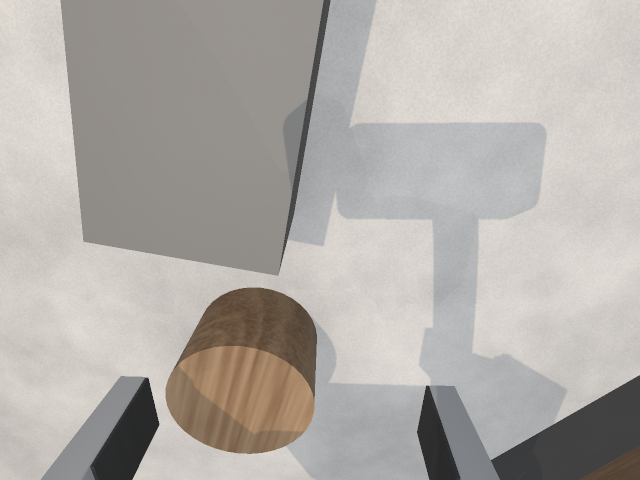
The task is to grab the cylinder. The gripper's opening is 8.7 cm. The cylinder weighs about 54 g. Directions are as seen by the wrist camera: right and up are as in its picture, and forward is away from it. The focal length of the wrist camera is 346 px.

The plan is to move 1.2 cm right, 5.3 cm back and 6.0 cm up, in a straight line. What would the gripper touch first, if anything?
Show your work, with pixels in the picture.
Path of the gripper's tip: (287, 405) to (330, 205)
Height above the table: 4.9 cm to 7.3 cm
Nothing is in the way.
Answer: Nothing

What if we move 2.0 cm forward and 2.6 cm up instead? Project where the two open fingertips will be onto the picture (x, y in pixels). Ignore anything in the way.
(179, 310) and (405, 317)
